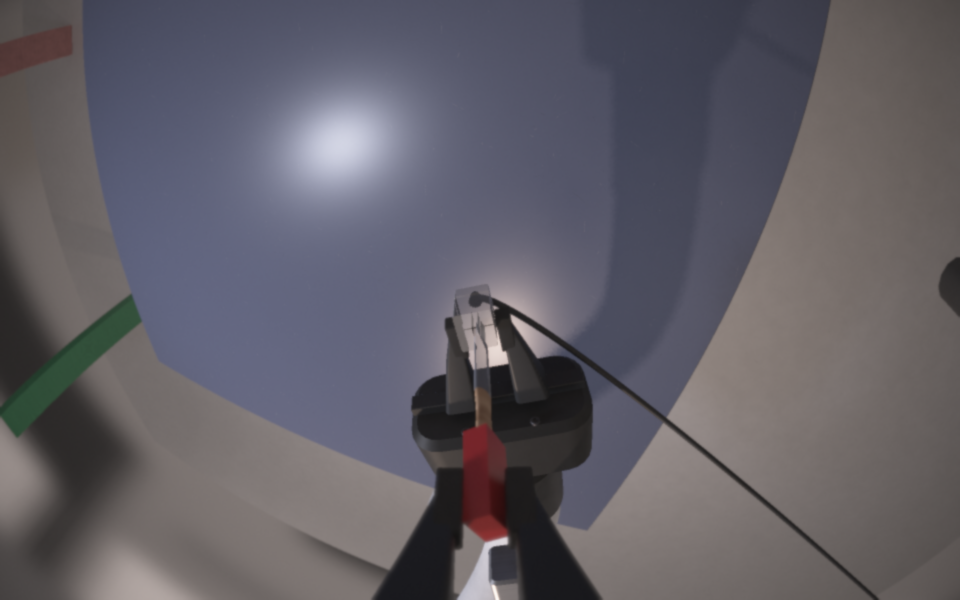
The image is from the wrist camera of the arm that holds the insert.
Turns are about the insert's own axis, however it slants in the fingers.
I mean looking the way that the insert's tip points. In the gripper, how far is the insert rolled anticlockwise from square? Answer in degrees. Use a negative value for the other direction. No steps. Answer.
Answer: 27

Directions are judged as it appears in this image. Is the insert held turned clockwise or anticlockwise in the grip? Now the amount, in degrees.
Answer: 27° anticlockwise

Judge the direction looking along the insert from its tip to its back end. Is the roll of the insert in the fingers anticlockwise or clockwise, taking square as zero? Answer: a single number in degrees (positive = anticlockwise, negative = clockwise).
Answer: -27
